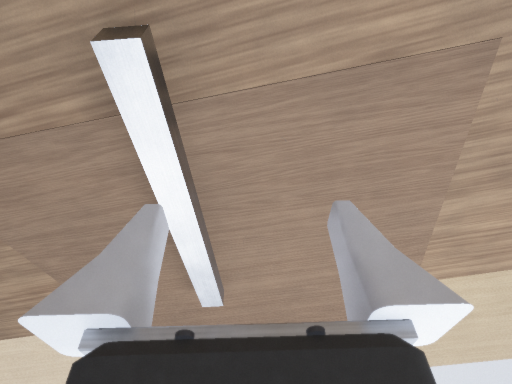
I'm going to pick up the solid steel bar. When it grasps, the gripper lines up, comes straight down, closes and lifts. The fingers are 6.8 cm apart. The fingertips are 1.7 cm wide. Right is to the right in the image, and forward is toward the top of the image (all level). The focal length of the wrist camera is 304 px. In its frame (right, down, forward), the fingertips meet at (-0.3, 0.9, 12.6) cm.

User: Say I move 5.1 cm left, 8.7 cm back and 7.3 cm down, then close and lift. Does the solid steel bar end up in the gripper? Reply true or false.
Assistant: true
